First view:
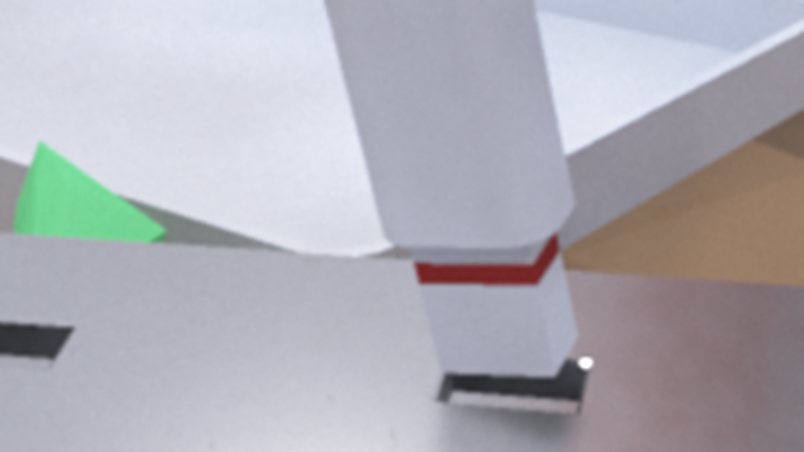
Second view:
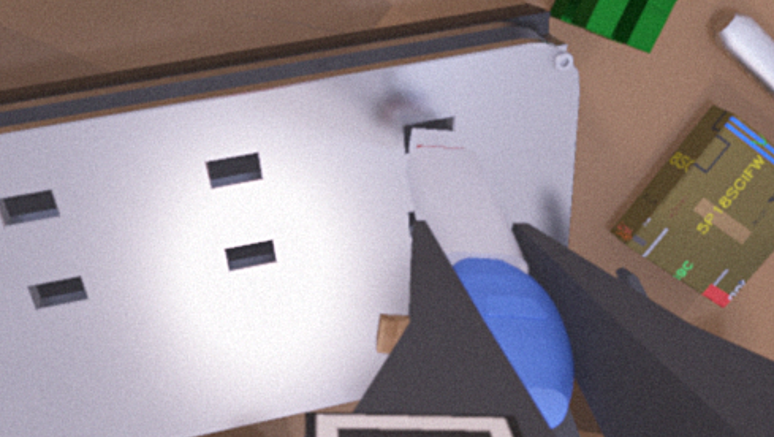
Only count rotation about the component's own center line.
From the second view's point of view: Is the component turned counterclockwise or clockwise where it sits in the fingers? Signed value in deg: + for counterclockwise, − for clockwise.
-3

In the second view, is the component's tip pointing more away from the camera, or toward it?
away
